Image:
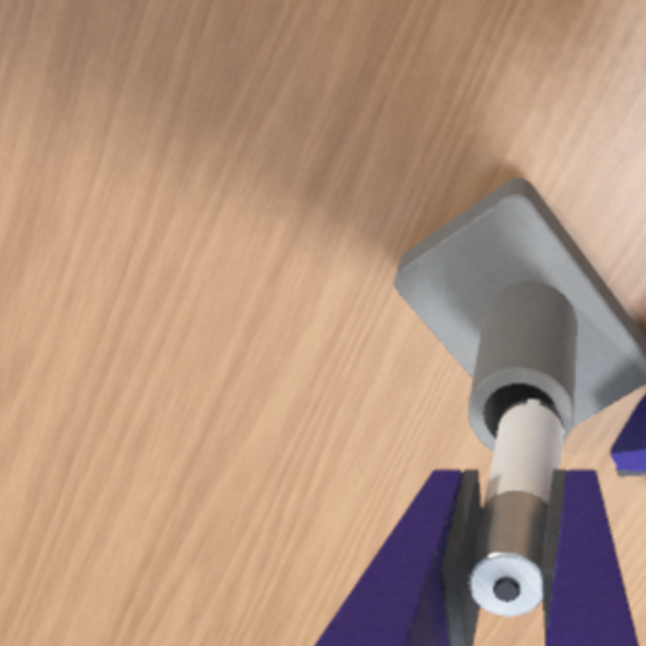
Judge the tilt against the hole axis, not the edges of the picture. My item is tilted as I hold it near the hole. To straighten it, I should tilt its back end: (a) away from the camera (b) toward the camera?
a
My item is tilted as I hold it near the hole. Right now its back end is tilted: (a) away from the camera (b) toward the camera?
b
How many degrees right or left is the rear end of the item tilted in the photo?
2° left.
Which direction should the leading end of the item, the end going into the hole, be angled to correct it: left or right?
left
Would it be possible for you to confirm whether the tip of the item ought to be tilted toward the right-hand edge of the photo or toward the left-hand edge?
It ought to be tilted toward the left-hand edge.
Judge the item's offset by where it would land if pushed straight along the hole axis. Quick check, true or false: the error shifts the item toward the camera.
False
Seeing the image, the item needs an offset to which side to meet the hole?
The left
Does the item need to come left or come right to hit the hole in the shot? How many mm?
Left, 2.0 mm
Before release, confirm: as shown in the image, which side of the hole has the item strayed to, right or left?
Right
